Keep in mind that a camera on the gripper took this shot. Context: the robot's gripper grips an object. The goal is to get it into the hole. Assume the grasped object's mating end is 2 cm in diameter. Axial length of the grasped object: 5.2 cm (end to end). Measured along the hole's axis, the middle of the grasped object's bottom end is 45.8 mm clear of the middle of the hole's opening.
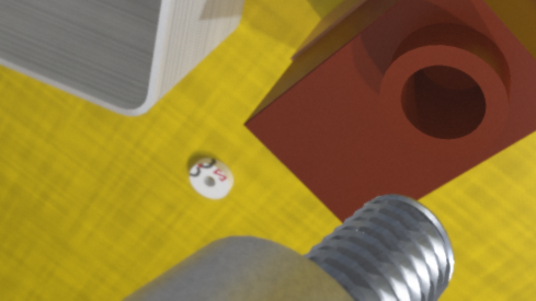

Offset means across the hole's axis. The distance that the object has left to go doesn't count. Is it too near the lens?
No

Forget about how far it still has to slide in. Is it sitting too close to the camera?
No

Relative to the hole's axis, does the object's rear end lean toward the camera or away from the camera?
toward

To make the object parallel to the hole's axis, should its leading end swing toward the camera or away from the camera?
toward

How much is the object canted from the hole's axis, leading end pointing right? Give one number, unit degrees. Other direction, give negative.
18.6
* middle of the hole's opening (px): [442, 103]
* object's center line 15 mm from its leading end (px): [360, 291]
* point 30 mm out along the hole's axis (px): [421, 182]
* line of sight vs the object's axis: 40.6°
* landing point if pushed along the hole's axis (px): [442, 106]
